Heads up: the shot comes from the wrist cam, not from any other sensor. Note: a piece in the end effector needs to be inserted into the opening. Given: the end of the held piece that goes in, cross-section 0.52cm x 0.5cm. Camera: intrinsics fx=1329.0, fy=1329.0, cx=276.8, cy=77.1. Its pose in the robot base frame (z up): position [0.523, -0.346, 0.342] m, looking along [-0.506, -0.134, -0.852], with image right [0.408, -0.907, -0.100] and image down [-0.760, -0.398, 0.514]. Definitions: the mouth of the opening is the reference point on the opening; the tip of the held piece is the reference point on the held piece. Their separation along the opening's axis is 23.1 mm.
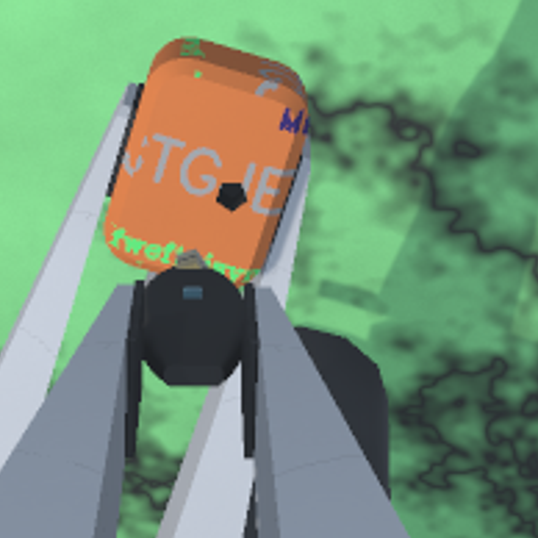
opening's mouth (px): (231,196)
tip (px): (190,264)
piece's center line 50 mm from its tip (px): (193,368)
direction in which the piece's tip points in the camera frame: [-0.07, -0.11, 0.99]
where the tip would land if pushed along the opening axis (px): (196,207)
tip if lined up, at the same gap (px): (229,252)
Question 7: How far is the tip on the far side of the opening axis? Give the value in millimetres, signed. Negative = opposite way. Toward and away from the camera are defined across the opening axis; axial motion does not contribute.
2.6
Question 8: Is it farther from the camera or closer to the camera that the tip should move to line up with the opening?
closer
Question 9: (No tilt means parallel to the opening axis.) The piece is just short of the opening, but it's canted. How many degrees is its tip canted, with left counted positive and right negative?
+2°
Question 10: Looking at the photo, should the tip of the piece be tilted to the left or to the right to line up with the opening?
To the right.
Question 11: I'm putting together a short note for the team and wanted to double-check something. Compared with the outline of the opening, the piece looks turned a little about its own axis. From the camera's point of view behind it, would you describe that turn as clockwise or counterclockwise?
Counterclockwise
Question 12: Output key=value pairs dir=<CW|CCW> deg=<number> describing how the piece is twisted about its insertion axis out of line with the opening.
dir=CCW deg=15
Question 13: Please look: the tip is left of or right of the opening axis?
left
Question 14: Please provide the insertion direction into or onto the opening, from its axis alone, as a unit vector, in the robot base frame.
[-0.27, 0.00, -0.96]
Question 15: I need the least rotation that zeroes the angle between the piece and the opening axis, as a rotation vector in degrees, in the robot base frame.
[1, -11, 0]
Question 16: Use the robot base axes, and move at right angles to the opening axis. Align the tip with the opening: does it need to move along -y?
yes
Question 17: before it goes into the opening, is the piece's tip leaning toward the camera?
no
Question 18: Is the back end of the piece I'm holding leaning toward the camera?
Yes.
